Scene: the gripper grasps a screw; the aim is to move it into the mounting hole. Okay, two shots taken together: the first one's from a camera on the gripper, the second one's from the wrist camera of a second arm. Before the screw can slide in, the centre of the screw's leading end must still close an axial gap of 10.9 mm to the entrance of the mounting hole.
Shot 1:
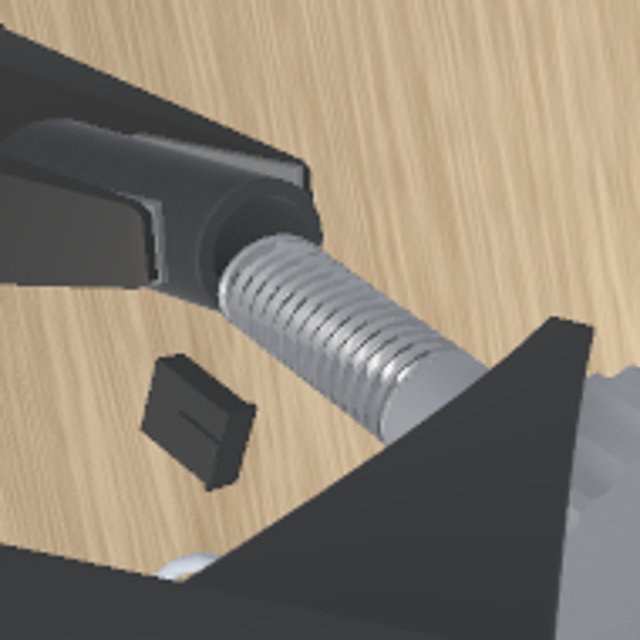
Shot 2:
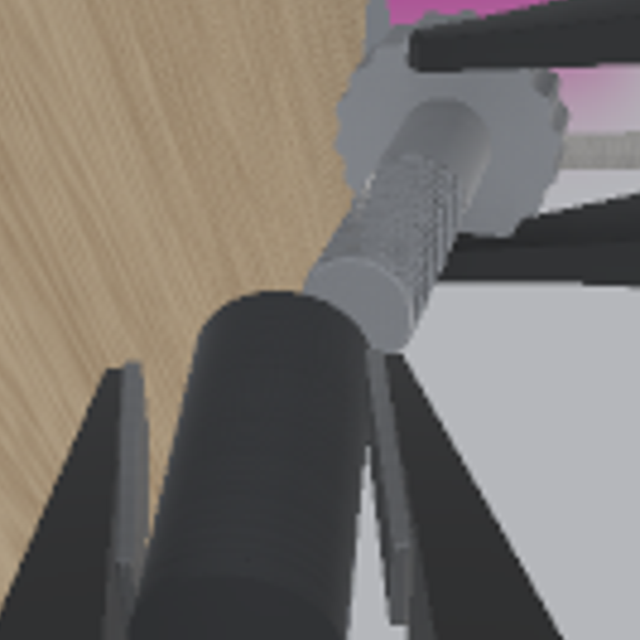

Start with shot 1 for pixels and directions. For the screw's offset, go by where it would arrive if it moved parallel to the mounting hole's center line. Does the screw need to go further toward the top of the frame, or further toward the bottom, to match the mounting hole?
Further toward the top
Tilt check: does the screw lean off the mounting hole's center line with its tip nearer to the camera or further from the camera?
Further
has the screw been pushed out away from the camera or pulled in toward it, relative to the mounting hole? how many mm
pulled in toward the camera, 7 mm
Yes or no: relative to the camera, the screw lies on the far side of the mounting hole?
No
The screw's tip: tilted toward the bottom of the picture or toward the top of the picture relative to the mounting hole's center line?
Up
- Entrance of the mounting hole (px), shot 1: [264, 249]
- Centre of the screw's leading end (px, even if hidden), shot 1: [270, 281]
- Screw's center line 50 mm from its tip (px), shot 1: [499, 452]
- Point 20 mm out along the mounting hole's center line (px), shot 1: [363, 280]
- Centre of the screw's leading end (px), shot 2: [355, 313]
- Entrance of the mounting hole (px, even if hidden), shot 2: [284, 361]
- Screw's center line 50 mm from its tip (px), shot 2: [430, 171]
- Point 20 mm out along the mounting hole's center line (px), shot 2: [299, 268]
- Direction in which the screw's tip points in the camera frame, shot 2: [-0.33, 0.45, -0.83]
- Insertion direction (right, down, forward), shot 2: [-0.15, 0.61, -0.78]
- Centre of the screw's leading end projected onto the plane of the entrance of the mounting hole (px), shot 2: [349, 366]
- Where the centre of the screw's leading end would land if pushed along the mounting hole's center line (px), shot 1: [216, 263]
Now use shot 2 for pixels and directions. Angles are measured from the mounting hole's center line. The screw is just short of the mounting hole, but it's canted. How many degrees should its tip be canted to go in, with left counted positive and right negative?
-11°
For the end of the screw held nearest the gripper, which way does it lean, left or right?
right
